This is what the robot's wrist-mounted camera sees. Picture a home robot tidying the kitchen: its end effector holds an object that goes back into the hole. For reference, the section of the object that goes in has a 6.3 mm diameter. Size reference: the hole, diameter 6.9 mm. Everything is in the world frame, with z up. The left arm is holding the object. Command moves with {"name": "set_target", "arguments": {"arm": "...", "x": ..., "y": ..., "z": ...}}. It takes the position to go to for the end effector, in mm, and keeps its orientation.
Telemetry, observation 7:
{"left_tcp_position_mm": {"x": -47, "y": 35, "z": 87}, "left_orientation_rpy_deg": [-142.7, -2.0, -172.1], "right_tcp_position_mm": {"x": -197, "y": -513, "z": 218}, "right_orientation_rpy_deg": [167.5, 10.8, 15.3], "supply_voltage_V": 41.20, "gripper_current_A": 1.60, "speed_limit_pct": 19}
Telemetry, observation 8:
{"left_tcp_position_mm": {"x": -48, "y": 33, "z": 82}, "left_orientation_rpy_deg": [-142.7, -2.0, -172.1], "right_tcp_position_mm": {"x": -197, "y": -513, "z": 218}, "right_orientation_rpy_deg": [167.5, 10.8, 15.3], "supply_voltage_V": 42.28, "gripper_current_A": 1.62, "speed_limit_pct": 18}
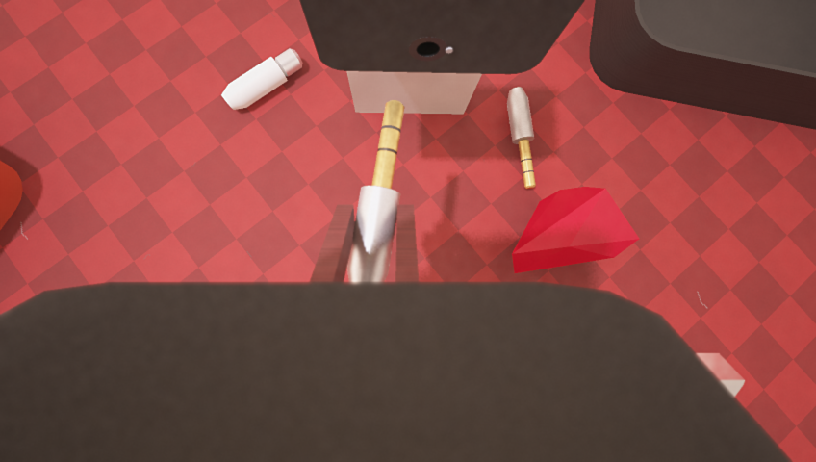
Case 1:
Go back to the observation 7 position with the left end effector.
{"name": "set_target", "arguments": {"arm": "left", "x": -47, "y": 35, "z": 87}}
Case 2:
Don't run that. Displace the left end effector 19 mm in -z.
{"name": "set_target", "arguments": {"arm": "left", "x": -48, "y": 33, "z": 63}}
